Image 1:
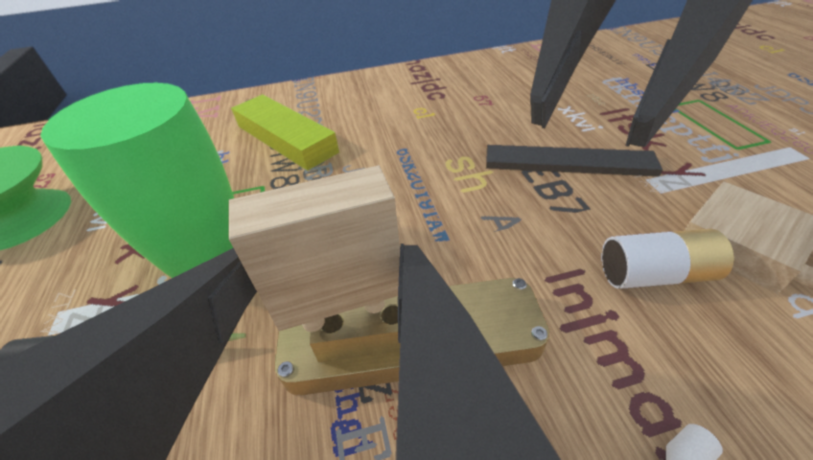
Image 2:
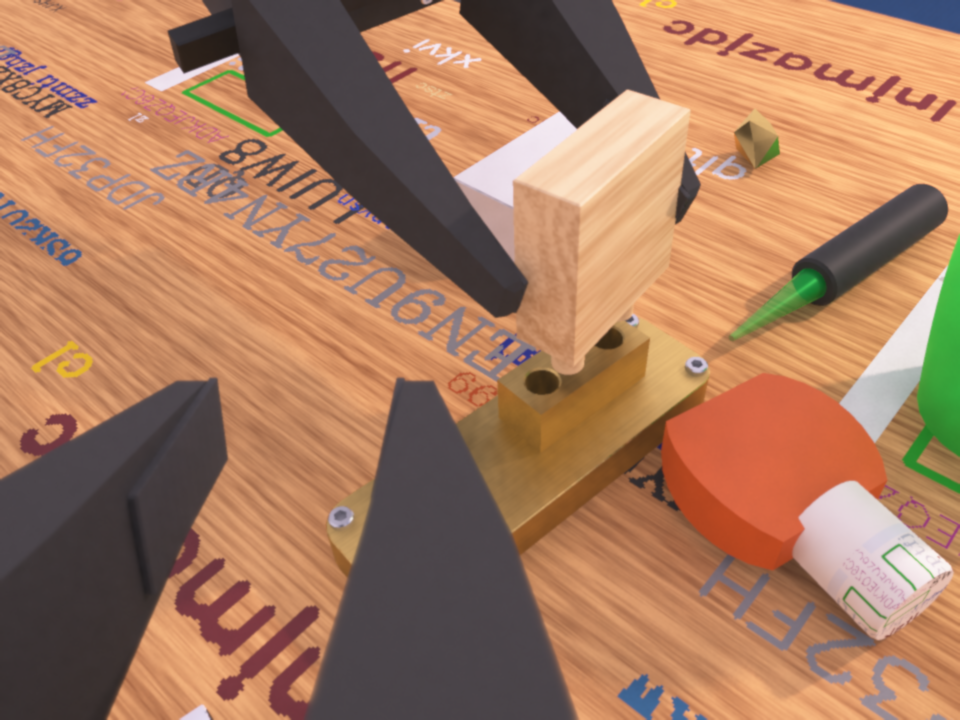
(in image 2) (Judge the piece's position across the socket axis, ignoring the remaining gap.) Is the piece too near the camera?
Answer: No

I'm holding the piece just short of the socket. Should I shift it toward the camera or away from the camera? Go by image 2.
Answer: I should shift it toward the camera.

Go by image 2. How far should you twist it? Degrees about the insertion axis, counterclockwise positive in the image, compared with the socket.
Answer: -11

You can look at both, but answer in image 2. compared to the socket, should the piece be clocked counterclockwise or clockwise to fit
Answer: clockwise

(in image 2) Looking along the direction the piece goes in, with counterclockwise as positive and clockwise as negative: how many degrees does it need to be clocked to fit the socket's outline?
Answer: -11°

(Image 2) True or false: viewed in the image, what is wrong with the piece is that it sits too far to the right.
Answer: True

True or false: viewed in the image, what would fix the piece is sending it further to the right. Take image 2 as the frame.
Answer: False

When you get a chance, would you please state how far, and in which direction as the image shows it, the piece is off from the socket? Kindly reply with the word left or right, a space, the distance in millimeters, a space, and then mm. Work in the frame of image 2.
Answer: right 4.6 mm

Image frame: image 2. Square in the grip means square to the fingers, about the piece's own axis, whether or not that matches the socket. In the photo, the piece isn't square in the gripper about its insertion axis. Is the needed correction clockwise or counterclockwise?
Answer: Clockwise
